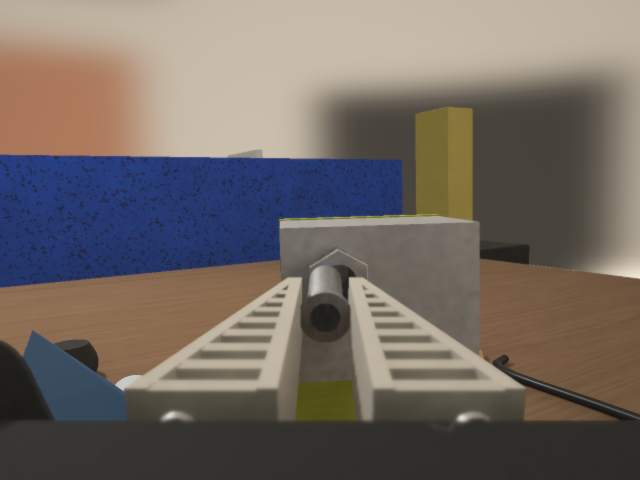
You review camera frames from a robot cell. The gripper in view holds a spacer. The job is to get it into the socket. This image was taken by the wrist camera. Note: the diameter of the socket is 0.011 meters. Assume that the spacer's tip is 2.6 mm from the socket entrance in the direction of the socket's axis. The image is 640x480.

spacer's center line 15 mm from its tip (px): (325, 298)
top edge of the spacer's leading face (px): (325, 265)
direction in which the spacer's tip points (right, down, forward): [0.00, -0.22, 0.97]
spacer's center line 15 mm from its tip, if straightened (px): (330, 290)
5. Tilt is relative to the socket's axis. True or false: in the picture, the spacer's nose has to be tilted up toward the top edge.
False
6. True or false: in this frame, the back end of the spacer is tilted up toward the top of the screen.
False
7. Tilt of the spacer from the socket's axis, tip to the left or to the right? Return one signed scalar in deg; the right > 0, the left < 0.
5
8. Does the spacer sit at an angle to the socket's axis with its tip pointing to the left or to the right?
right
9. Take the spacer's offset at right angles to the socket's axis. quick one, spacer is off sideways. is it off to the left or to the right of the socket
to the left
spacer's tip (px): (325, 280)
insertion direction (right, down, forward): [-0.08, -0.09, 0.99]
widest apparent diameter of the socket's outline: 37 px
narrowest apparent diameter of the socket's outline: 36 px
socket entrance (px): (339, 282)
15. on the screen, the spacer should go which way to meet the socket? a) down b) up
a
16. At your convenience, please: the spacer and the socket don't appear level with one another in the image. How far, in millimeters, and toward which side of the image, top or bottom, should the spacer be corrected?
Toward the bottom, 1.1 mm
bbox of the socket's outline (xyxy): [320, 264, 357, 300]
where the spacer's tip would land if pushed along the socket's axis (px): (324, 279)
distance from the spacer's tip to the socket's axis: 4.5 mm
